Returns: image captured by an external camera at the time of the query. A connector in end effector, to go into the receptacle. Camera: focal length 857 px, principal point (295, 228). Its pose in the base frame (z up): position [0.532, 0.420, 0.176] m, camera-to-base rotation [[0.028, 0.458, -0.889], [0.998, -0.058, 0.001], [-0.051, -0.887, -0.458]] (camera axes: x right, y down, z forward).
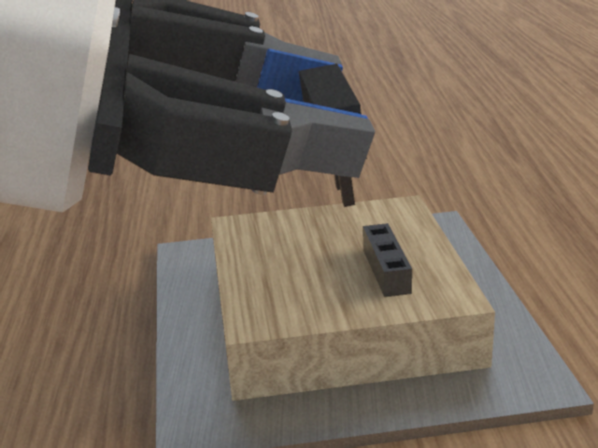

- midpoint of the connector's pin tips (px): (341, 187)
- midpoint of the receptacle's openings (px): (386, 246)
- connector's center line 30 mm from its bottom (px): (329, 101)
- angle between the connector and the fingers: 66°
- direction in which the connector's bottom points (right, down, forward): [0.15, 0.86, 0.50]
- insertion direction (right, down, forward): [0.05, 0.89, 0.46]
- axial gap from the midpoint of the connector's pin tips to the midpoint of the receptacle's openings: 24.2 mm
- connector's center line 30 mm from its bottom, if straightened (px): (339, 99)
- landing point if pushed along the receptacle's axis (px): (343, 252)

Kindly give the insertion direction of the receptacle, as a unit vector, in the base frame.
[0.00, 0.00, -1.00]

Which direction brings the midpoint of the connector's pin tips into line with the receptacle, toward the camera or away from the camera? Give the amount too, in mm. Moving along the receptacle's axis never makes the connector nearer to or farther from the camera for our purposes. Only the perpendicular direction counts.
away, 3.7 mm

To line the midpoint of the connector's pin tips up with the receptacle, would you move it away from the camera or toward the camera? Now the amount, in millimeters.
away, 3.7 mm

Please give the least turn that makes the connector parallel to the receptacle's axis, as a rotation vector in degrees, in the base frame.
[-6, -3, 0]

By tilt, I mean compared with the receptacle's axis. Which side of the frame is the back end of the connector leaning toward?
Left

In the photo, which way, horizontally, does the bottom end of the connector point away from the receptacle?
Right

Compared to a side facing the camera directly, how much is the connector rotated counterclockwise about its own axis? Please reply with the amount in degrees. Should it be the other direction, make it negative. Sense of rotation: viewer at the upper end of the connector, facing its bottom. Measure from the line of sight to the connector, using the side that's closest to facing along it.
7

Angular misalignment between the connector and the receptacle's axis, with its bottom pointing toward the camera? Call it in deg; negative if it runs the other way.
-3

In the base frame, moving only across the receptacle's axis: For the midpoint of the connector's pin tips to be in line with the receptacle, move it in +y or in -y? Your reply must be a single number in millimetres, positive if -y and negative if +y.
-14.7

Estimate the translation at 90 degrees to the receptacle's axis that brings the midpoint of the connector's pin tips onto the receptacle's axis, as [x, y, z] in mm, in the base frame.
[-2.4, 14.7, 0.0]

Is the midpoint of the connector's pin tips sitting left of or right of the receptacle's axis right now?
left

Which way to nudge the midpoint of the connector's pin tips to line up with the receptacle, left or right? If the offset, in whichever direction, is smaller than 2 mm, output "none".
right
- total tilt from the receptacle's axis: 6°
